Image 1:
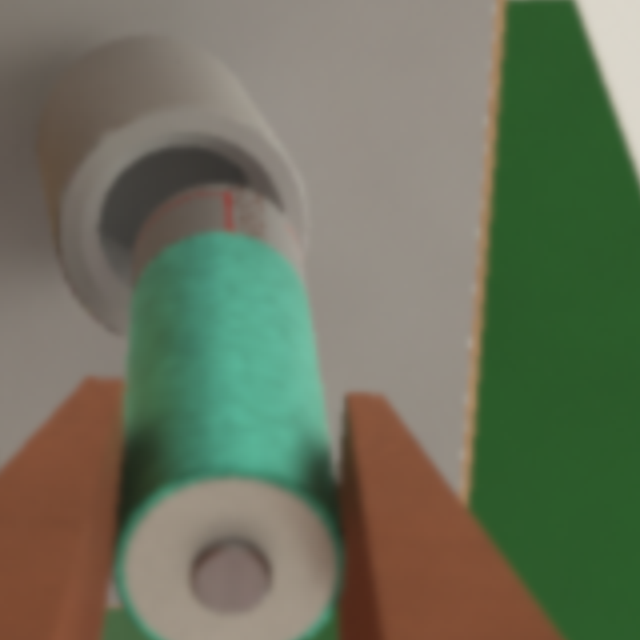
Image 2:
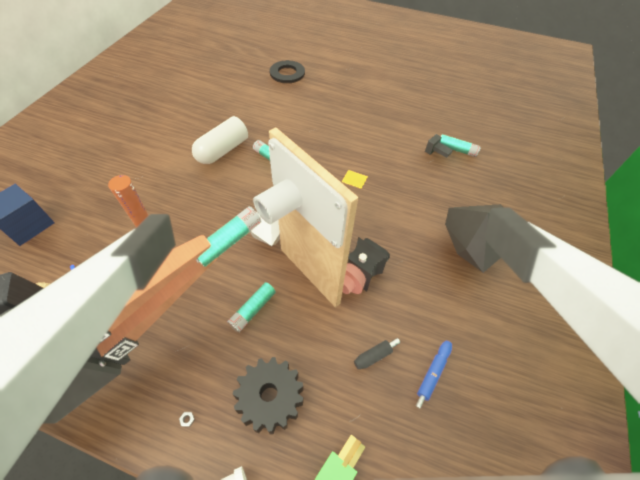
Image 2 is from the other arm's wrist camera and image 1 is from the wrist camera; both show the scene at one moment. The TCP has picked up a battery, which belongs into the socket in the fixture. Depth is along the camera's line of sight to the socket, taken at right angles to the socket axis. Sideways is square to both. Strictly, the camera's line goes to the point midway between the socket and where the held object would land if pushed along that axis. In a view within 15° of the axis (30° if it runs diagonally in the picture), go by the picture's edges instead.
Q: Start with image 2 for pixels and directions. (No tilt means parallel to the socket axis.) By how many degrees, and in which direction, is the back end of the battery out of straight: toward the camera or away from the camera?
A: 4°, away from the camera

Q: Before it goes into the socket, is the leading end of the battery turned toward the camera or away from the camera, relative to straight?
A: toward

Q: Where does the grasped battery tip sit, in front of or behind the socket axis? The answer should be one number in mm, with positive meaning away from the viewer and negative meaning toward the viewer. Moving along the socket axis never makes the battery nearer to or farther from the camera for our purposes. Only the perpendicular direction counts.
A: -2

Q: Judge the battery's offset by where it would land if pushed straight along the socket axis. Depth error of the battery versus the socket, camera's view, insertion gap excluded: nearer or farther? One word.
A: nearer

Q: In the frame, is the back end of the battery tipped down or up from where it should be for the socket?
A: down

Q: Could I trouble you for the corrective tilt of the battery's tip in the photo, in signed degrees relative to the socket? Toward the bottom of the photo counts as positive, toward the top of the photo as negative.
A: +7°
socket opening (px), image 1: [184, 232]
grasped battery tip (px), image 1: [217, 262]
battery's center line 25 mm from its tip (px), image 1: [222, 391]
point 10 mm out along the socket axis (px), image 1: [199, 270]
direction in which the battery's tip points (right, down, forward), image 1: [-0.05, -0.48, 0.87]
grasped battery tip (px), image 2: [255, 214]
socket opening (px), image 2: [262, 211]
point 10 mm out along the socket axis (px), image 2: [250, 218]
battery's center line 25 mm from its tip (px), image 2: [227, 236]
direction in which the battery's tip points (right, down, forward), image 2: [0.72, -0.62, 0.30]
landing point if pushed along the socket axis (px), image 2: [262, 210]
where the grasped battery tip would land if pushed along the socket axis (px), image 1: [207, 239]
